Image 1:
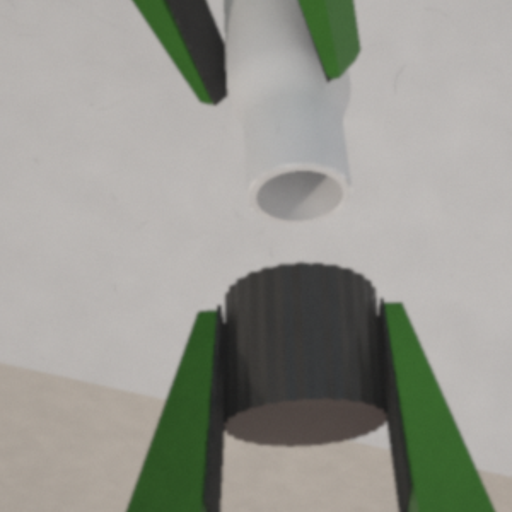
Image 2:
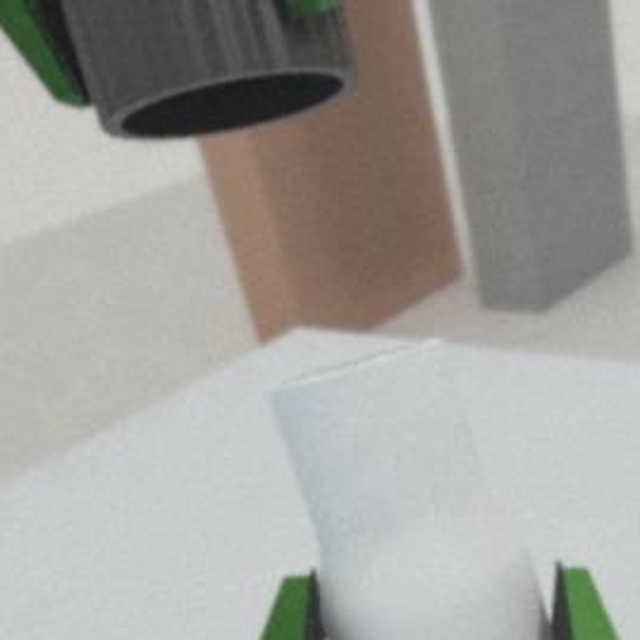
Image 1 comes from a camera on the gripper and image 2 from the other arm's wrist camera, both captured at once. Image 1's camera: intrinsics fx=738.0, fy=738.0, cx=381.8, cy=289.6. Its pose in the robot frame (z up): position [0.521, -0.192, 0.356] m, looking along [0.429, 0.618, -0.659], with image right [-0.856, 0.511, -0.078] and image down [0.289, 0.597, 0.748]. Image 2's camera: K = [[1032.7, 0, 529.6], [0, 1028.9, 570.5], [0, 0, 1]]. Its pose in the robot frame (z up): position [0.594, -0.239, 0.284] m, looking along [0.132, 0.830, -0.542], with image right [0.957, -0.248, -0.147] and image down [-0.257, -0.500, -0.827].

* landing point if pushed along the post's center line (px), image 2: (322, 374)
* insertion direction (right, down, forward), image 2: [0.27, 0.93, 0.27]
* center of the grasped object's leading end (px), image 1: (301, 298)
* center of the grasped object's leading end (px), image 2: (234, 107)
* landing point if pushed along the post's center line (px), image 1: (289, 170)
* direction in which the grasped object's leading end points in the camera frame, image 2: [0.22, 0.94, 0.27]
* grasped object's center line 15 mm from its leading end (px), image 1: (304, 376)
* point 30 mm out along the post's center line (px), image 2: (271, 104)
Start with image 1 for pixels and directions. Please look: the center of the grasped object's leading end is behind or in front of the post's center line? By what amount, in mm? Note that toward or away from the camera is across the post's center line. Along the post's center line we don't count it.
9.5 mm in front
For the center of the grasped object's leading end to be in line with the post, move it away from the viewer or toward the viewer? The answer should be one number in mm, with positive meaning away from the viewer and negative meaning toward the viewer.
9.5
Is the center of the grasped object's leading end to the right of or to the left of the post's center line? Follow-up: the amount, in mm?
1.5 mm left
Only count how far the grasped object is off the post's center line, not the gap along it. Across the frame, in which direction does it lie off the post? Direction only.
left
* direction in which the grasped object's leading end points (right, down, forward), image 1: [-0.09, -0.89, 0.44]
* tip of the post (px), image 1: (300, 197)
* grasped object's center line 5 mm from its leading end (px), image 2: (220, 56)
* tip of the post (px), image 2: (354, 362)
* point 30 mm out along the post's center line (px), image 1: (312, 325)
